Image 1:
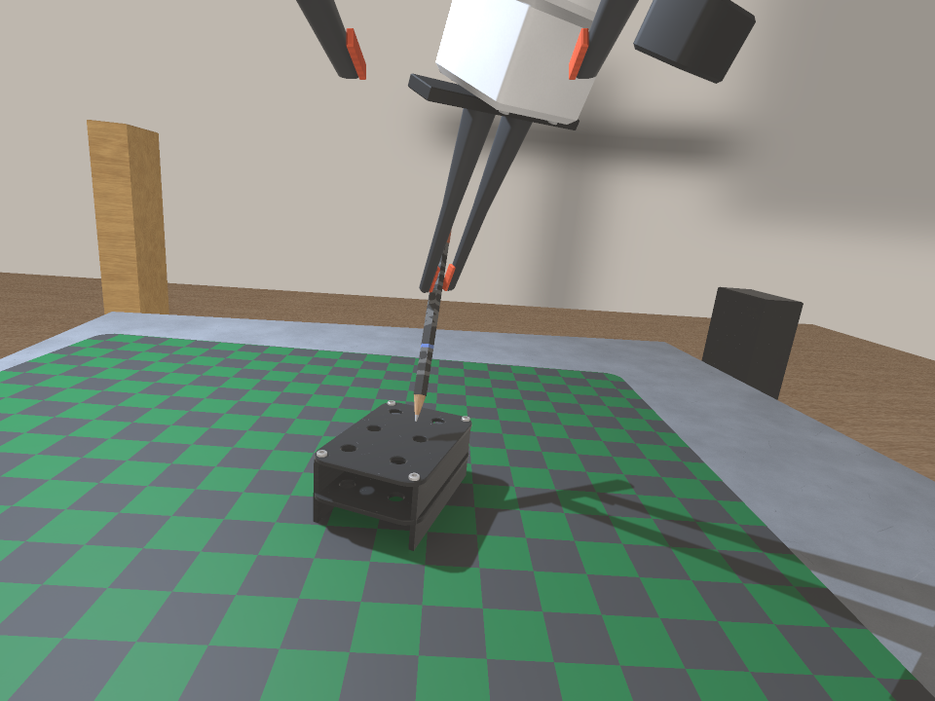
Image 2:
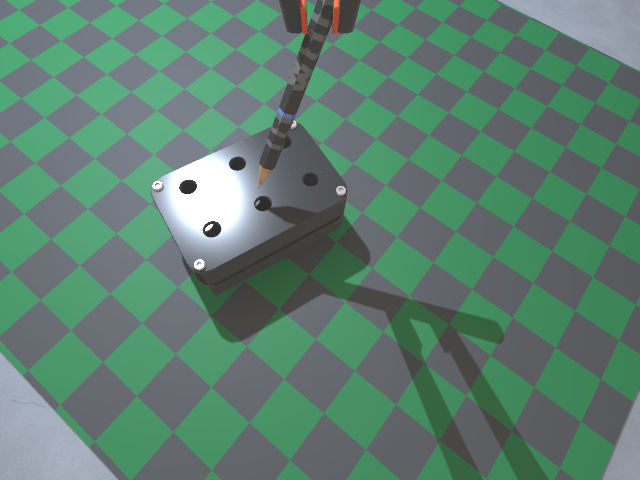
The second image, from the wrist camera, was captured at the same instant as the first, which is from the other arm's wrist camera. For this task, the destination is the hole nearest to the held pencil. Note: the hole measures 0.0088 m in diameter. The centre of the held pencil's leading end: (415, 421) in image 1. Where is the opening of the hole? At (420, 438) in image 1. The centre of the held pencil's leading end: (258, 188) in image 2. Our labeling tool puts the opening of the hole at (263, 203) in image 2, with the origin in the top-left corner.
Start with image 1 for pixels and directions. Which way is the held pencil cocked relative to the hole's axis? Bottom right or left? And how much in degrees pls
left, 4 degrees

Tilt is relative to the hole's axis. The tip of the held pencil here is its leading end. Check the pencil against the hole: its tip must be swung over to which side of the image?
Right

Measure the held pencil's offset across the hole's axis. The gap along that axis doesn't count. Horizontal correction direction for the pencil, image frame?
right

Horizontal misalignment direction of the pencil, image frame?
left

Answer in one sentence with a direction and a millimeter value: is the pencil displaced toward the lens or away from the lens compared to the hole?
It is displaced 1.4 mm away from the lens.

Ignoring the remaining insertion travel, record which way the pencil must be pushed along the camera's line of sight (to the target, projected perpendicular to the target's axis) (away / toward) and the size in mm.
Toward, 1.4 mm

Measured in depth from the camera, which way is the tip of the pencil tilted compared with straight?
Toward the camera

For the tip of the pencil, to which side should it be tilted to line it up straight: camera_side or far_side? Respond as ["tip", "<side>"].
["tip", "far_side"]
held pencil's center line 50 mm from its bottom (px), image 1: (428, 339)
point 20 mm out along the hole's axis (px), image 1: (422, 407)
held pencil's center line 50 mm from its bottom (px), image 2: (290, 103)
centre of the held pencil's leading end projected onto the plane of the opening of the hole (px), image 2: (260, 198)
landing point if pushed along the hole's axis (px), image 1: (414, 437)

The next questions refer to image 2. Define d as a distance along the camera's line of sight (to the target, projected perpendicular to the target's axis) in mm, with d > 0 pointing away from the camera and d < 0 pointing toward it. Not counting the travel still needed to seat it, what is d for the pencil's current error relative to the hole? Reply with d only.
3.4

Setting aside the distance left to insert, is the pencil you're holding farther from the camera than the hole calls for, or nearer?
Farther
